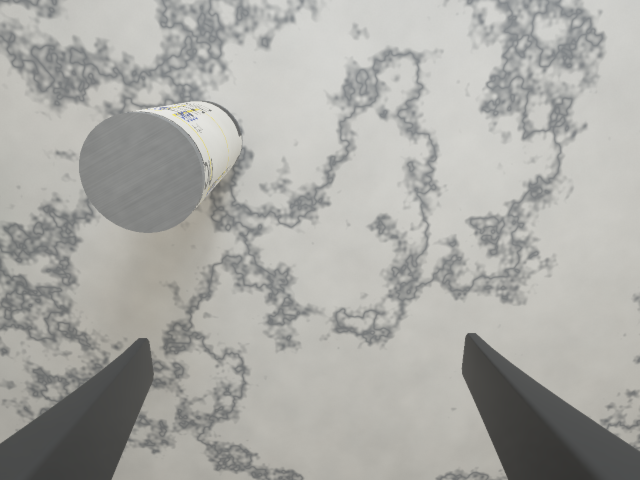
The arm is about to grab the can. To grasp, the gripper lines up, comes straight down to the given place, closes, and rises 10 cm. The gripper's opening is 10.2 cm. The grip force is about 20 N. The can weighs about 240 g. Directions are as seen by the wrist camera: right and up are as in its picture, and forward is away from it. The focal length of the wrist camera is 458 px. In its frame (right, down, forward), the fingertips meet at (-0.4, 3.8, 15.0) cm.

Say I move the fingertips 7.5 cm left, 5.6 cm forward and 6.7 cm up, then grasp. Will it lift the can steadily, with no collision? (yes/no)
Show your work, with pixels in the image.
Open fingertips: (28, 175) and (257, 173)
Their height above the table: 12.8 cm
Way in: clear.
The fingers overlap it by 0.6 cm from their tips.
Width at the pads: 5.2 cm
Once gripped, the pads press on it head-on.
Weight: about 240 g
Center of mass: (181, 152), 0.1 cm horizontally from the middle of where it's gripped
The pads can hold that.
Answer: yes

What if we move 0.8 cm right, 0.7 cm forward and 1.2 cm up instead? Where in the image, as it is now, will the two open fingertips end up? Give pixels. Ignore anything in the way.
(181, 317) and (479, 313)

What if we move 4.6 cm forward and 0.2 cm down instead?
(191, 334) and (430, 330)

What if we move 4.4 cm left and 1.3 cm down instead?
(15, 399) and (329, 393)

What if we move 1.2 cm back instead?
(134, 368) and (474, 362)

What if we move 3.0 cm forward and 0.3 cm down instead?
(180, 345) and (439, 341)

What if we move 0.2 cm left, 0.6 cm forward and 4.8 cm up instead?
(151, 210) and (452, 208)

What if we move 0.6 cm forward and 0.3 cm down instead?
(158, 362) and (457, 357)
